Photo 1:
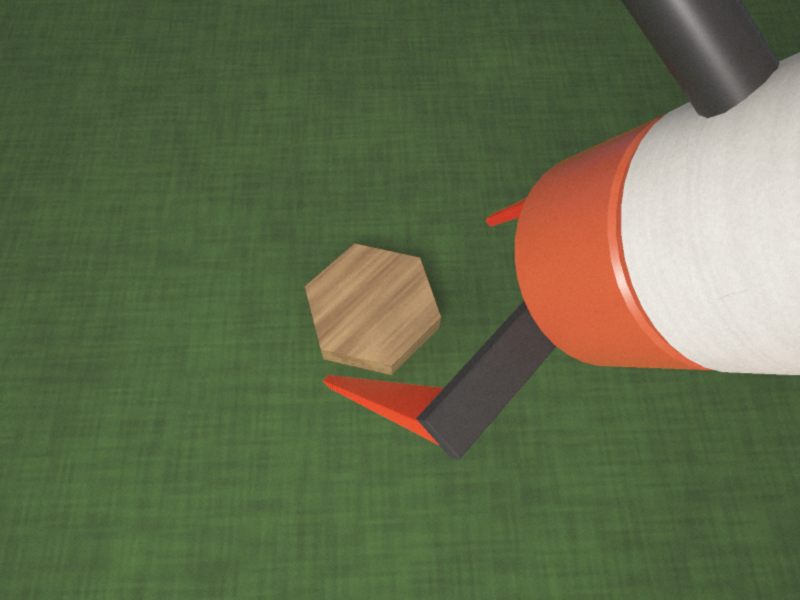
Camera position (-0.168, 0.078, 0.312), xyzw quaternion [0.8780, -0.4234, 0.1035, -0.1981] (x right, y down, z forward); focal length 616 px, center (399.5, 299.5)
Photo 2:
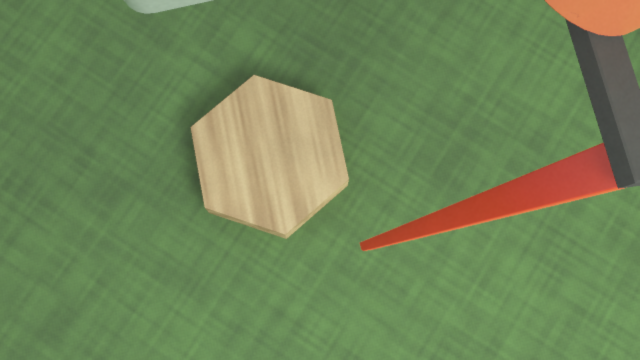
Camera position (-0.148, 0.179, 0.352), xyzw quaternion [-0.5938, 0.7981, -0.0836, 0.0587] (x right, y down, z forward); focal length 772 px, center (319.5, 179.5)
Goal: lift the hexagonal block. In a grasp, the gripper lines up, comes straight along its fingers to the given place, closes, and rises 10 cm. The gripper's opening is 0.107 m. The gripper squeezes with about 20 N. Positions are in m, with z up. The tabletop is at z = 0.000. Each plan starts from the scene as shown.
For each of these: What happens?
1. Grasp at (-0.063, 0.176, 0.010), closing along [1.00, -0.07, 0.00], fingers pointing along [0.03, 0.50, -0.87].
It's held firmly, and lifts cleanly.
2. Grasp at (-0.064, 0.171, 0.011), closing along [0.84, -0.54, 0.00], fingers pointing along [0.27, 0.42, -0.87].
It's held firmly, and lifts cleanly.
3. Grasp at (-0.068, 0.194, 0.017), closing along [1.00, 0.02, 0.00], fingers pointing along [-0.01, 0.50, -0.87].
The fingers miss it, and close on air.
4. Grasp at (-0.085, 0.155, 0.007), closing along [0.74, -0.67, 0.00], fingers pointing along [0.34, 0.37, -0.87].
It slips out as the fingers close.
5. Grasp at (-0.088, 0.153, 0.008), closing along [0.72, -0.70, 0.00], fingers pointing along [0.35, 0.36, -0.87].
A finger catches its edge, and pushes it aside.
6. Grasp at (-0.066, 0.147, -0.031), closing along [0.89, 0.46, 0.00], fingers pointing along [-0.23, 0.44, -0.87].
A finger hits the table on the way in.
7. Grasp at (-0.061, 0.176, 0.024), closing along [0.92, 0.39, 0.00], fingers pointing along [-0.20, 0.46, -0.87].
The fingers miss it, and close on air.
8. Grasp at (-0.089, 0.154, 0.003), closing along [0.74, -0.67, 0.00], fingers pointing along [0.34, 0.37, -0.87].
A finger catches its edge, and pushes it aside.
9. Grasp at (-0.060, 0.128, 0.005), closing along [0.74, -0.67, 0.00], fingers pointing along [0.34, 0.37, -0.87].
A finger catches its edge, and pushes it aside.
